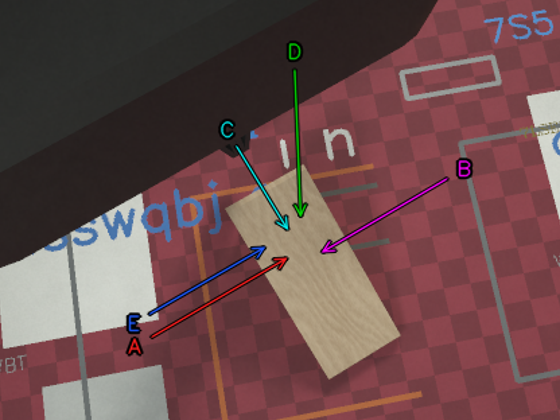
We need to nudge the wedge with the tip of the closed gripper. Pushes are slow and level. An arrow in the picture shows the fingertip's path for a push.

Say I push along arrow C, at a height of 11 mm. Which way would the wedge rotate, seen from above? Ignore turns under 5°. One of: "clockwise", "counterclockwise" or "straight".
straight

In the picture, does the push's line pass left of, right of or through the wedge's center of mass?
Through it

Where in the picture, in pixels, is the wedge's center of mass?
(305, 257)

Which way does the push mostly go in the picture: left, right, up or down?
down

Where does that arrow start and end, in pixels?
From (236, 146) to (287, 228)
